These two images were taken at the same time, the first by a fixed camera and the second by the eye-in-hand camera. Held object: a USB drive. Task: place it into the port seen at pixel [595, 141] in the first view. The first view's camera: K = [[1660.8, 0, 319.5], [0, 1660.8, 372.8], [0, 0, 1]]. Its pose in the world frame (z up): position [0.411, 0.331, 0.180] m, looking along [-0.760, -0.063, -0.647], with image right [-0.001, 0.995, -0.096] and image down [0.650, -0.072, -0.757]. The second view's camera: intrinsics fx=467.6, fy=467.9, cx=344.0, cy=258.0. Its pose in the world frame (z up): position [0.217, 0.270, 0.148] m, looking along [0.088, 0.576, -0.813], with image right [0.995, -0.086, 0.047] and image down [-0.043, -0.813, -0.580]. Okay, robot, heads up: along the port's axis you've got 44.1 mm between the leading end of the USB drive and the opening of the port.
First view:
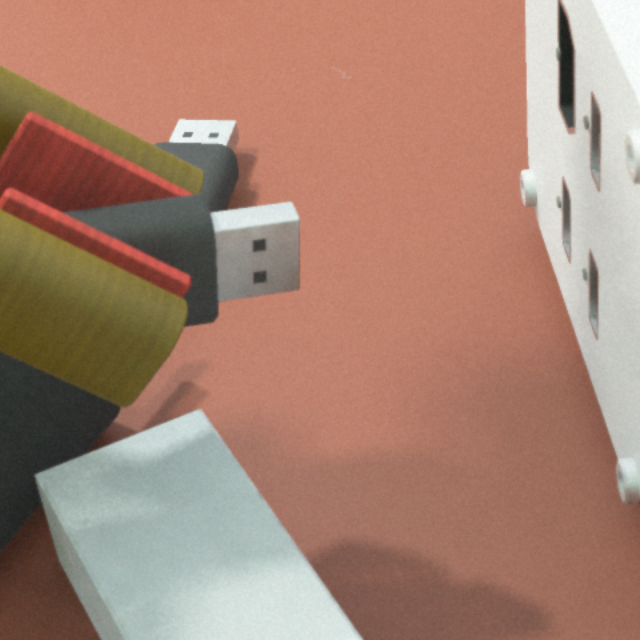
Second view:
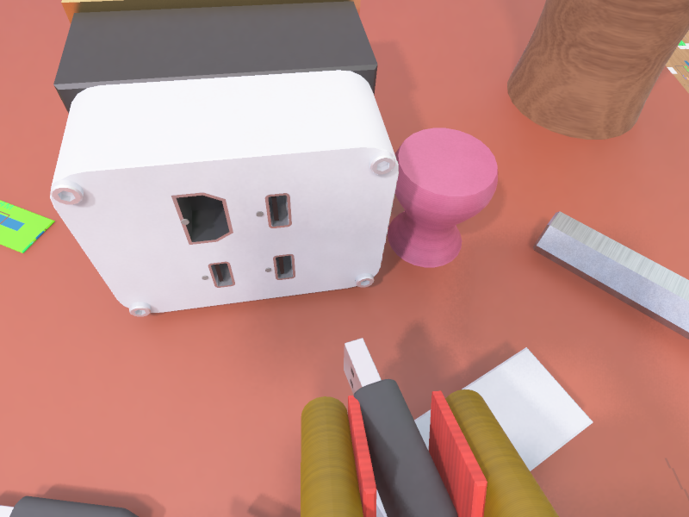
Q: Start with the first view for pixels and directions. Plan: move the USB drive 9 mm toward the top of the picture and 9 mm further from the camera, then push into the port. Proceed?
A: Not yet. Tilt the USB drive's tail end 11 degrees further from the camera, pivoting on its tip. Then make that move, and slide it straight in.
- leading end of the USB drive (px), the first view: (296, 246)
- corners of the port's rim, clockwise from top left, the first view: (592, 94), (600, 113), (599, 188), (591, 169)
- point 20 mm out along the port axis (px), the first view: (456, 160)
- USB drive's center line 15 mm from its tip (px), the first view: (188, 261)
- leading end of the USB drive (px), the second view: (352, 353)
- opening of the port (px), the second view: (278, 211)
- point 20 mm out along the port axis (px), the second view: (286, 270)
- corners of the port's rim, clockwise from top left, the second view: (267, 196), (286, 194), (289, 224), (271, 226)
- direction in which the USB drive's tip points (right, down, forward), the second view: [-0.34, -0.71, 0.62]
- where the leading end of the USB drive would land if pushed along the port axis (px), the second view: (323, 211)
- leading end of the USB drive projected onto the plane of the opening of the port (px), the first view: (615, 203)
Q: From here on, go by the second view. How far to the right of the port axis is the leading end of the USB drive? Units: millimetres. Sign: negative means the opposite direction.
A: 12
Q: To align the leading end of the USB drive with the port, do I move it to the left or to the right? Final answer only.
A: left
